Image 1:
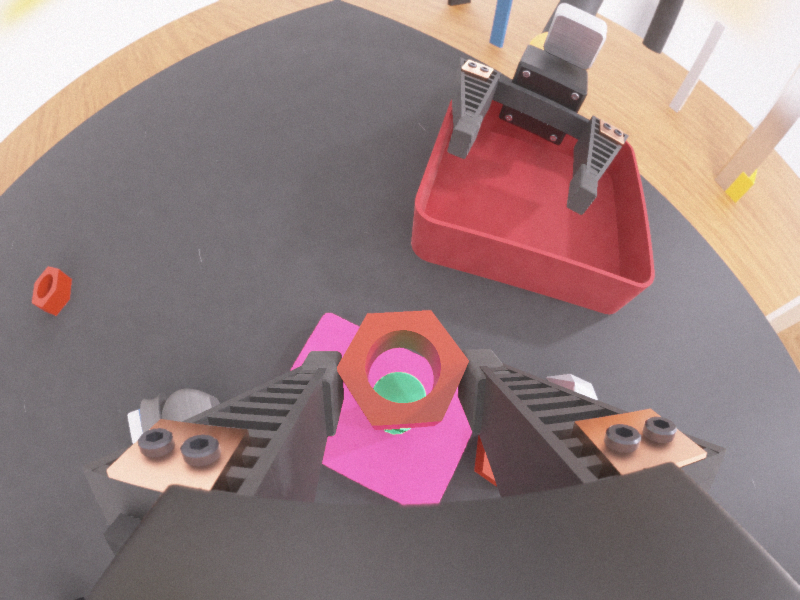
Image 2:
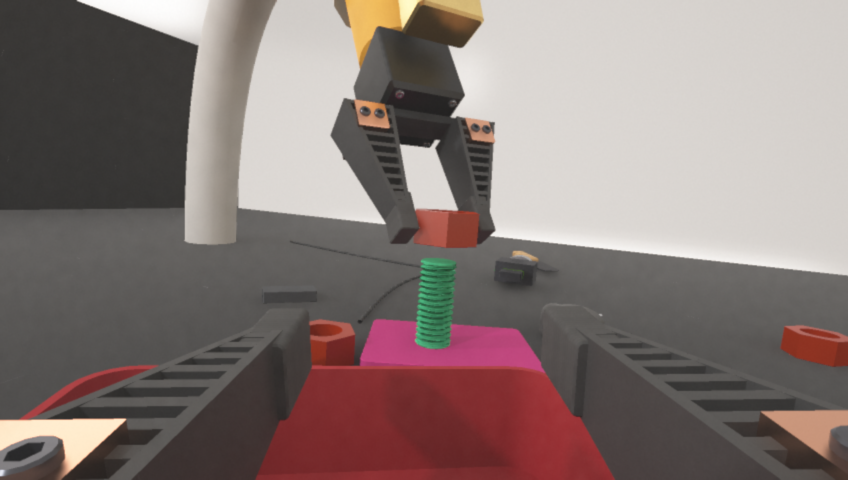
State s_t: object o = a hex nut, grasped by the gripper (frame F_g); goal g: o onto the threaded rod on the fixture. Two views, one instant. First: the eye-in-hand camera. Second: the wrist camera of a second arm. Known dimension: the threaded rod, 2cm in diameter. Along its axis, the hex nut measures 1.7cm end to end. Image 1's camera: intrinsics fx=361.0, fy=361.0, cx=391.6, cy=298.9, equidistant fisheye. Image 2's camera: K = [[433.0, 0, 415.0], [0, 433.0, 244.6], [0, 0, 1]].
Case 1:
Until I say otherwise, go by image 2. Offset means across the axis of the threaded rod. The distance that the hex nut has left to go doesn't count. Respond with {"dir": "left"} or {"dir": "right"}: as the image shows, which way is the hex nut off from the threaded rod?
{"dir": "right"}

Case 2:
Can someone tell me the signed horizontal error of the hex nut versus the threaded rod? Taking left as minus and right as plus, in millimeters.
+1.9 mm

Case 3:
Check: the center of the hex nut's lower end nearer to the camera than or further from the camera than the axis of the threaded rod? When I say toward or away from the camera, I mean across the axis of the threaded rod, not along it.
Nearer

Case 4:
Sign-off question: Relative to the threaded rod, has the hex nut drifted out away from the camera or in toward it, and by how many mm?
In toward the camera, 4.4 mm
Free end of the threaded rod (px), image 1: [398, 398]
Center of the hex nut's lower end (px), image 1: [401, 378]
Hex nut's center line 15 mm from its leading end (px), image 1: [402, 367]
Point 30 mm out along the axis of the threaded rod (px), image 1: [401, 380]
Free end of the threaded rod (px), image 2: [438, 260]
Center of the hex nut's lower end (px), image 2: [443, 243]
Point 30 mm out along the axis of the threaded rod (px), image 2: [443, 205]
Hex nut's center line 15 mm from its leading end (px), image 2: [446, 214]
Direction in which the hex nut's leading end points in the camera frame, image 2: [-0.07, 0.99, 0.13]
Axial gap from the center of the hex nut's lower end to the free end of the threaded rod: 10.2 mm
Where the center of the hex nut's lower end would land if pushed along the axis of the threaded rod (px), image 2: [442, 262]
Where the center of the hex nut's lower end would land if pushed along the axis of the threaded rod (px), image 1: [400, 384]
